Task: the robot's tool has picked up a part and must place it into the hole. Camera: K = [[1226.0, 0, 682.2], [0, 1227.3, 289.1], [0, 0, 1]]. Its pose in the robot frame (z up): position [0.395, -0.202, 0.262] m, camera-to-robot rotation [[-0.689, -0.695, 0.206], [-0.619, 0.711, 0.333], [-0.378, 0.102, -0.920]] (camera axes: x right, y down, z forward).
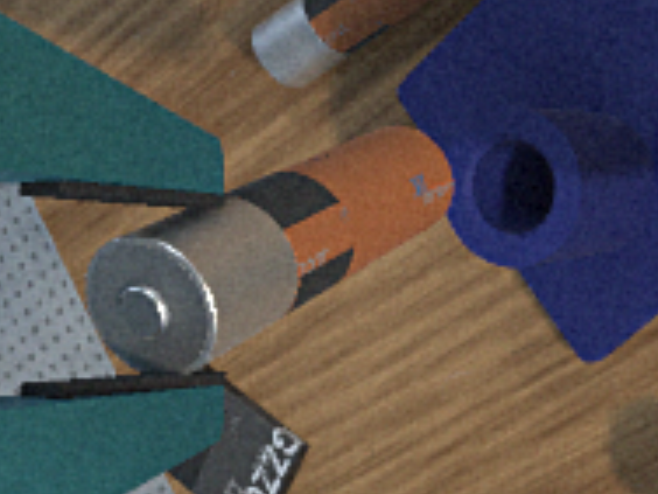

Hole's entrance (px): x=509, y=187
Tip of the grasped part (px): x=404, y=178
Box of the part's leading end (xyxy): [355, 124, 453, 230]
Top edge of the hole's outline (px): x=507, y=139
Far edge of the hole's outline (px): x=469, y=189
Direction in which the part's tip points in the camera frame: [0.27, -0.32, 0.91]
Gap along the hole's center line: 0.045 m
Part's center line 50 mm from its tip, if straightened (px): x=179, y=185
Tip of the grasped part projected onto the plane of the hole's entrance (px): x=534, y=174
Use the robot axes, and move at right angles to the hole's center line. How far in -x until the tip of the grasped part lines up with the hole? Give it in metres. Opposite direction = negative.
-0.003
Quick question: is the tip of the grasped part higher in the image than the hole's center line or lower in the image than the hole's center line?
Higher
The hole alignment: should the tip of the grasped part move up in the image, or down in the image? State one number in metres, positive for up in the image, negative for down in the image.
-0.002
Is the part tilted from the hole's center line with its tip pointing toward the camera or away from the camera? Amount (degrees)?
Away, 6°
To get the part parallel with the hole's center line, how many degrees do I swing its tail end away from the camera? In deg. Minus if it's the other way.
6
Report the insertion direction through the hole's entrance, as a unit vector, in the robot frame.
[0.00, 0.00, -1.00]
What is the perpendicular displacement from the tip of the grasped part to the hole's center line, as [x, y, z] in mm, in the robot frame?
[2.5, 5.9, 0.0]
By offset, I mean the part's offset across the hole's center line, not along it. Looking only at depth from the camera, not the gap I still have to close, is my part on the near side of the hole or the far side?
It's on the near side.
